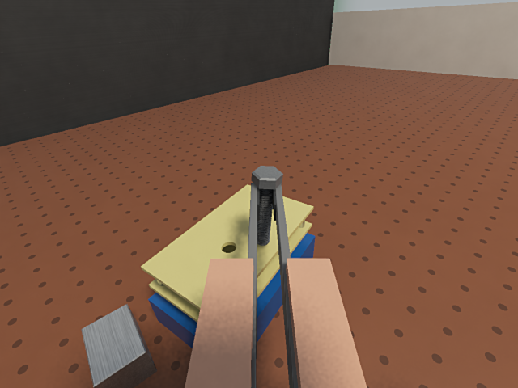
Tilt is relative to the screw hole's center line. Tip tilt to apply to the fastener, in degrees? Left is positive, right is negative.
-5°

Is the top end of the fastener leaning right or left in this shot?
Right.

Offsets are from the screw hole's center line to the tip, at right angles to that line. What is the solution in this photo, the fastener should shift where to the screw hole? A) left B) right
A

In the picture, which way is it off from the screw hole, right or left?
right
